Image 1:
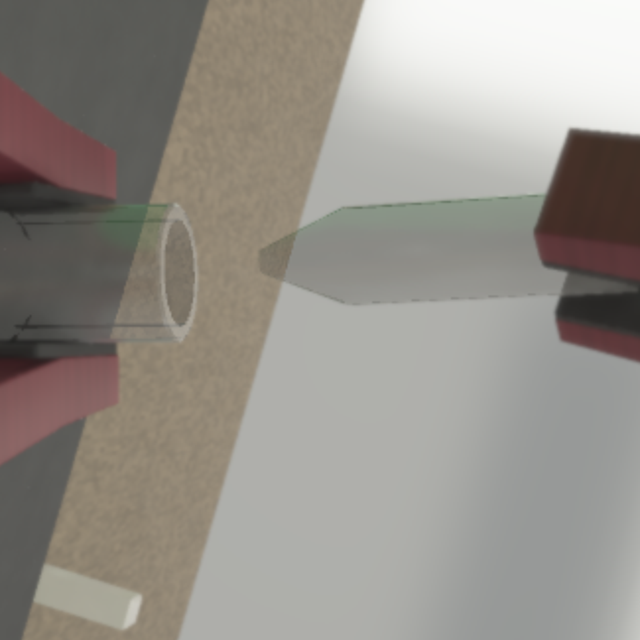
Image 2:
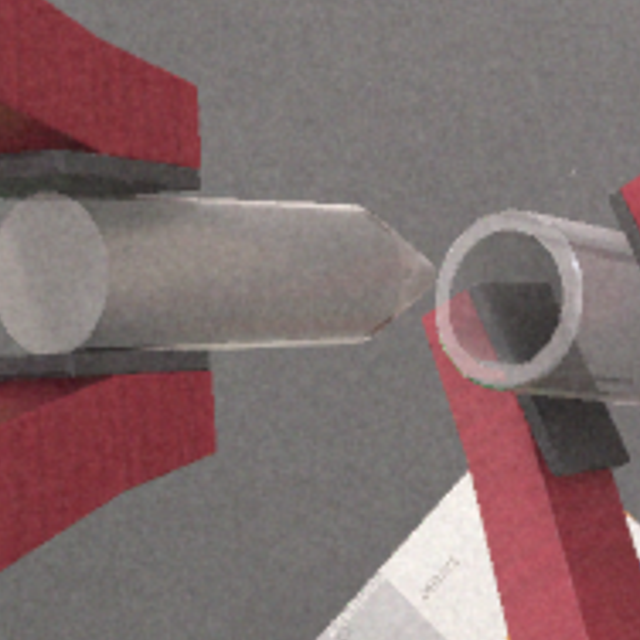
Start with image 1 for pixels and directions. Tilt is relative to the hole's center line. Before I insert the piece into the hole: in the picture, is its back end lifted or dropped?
Lifted
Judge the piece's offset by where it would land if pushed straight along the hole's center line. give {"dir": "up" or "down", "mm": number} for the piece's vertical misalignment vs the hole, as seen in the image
{"dir": "up", "mm": 1}
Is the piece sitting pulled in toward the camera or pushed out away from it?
Pushed out away from the camera, 2 mm.
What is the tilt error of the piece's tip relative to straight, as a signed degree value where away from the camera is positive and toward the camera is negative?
+6°
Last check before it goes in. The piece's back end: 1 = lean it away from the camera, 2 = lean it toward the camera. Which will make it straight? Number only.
1
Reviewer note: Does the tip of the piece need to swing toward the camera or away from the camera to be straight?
The tip needs to swing 6° toward the camera.
